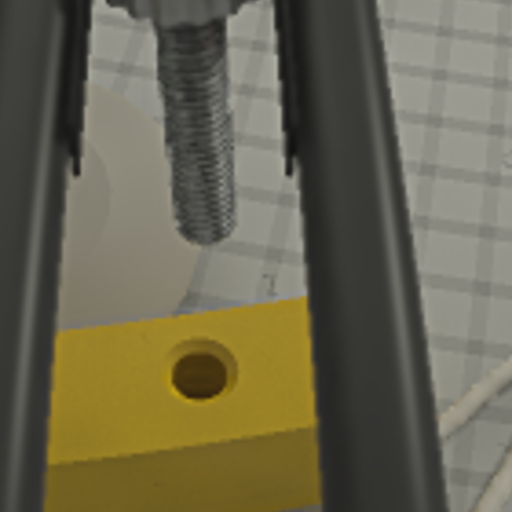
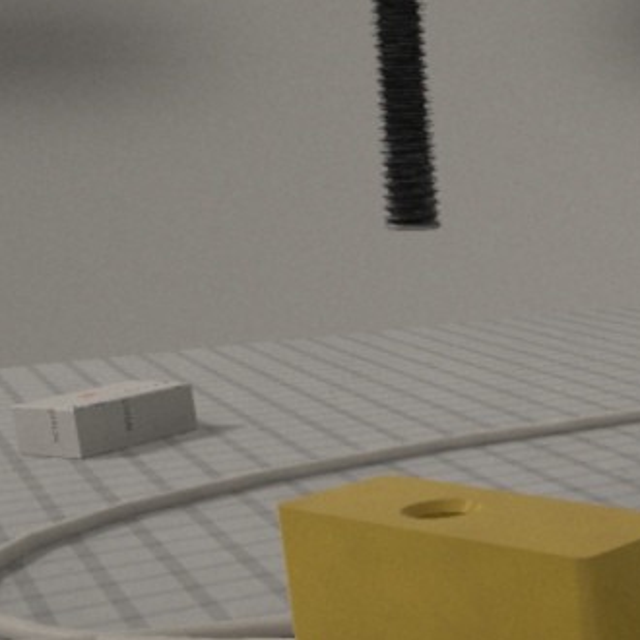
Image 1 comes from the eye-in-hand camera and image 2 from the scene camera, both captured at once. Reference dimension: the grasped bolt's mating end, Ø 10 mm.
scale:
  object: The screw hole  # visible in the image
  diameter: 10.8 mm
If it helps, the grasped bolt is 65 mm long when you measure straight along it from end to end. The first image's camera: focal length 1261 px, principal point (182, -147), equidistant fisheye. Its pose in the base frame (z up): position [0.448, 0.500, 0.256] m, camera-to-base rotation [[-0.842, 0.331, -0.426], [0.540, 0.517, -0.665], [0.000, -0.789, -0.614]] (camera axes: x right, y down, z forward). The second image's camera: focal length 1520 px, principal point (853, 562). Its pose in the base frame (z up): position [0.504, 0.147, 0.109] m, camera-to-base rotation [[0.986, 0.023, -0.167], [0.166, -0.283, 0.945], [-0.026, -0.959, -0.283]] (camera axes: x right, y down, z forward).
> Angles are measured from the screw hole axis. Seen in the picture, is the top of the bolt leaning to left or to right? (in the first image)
left
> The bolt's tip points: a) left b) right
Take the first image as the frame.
b
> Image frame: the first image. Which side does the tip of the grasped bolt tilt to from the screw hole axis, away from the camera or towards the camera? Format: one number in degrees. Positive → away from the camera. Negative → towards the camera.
0
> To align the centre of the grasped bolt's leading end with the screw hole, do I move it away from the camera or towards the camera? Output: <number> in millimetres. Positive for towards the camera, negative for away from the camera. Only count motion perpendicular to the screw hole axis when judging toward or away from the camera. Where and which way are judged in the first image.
-0.6
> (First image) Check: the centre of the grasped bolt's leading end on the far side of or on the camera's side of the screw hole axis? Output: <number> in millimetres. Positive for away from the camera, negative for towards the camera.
-0.6
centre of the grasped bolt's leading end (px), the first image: (205, 221)
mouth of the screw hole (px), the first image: (199, 371)
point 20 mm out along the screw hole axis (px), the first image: (200, 317)
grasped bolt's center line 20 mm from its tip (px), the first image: (199, 142)
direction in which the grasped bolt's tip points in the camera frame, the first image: [0.06, 0.79, 0.62]
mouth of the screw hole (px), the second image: (441, 508)
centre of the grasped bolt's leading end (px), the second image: (413, 227)
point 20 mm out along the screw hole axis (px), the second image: (429, 401)
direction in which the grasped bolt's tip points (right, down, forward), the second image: [-0.02, 0.95, 0.32]
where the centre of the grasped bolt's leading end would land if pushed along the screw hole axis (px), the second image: (442, 507)
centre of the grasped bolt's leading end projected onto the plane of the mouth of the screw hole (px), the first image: (202, 373)
